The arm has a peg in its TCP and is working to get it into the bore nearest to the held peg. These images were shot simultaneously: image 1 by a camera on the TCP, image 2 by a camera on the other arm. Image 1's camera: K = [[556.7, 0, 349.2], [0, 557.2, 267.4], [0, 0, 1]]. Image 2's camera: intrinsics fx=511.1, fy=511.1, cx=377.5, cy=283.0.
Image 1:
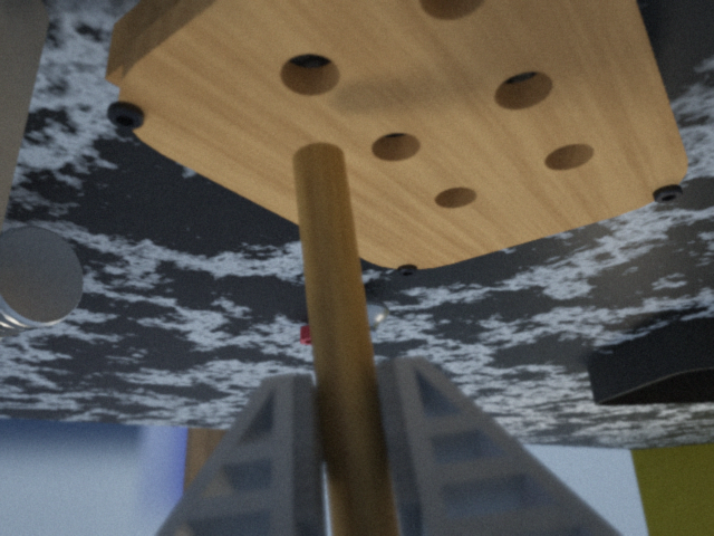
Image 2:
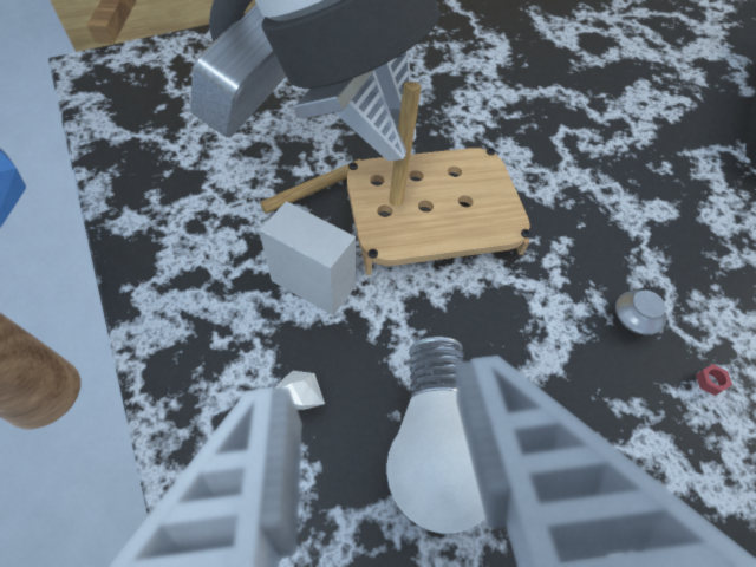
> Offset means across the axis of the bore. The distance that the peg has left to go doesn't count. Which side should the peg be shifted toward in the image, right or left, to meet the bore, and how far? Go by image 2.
Left, 5.8 mm
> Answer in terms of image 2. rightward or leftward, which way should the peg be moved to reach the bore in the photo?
leftward
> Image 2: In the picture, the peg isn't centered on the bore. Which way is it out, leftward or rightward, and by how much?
Rightward, 5.8 mm
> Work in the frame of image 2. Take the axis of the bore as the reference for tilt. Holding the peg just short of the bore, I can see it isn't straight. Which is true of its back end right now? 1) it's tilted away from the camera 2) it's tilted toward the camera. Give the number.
1
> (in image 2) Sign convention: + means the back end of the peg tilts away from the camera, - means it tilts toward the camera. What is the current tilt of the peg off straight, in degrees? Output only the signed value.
+5
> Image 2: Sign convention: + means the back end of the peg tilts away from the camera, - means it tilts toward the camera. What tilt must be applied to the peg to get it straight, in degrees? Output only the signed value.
-5
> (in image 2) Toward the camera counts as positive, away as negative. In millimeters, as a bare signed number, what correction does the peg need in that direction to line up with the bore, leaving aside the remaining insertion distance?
-1.4
